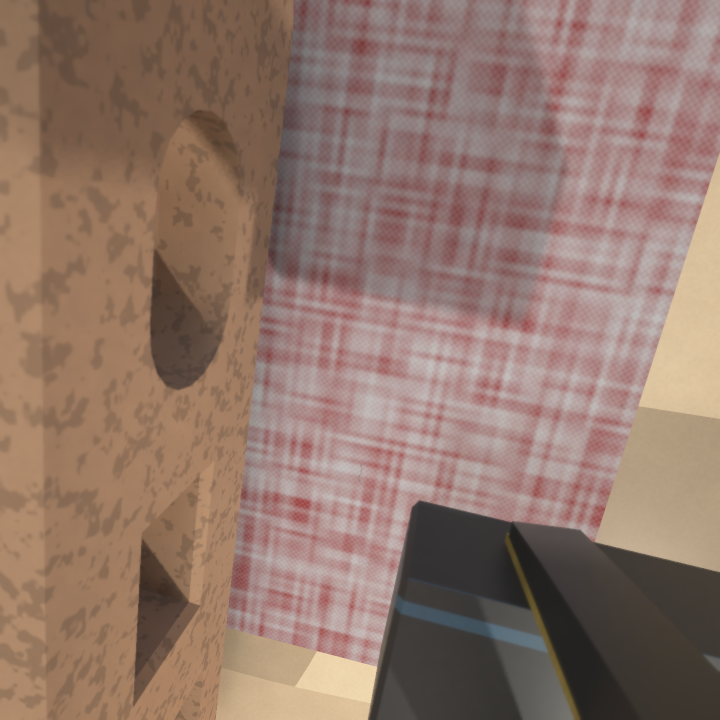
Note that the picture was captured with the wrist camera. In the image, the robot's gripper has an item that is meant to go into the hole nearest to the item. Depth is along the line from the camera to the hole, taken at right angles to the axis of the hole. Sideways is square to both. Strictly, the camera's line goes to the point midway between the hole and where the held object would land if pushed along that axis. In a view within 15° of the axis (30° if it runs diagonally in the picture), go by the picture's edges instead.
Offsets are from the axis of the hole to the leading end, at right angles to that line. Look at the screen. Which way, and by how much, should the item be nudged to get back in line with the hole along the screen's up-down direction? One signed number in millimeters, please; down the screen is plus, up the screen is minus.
+1.8 mm
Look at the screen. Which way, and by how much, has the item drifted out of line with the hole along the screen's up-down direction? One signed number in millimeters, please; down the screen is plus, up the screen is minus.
-1.8 mm
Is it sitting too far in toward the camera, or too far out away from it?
Too far in toward the camera
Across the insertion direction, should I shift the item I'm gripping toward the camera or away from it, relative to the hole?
I should shift it away from the camera.
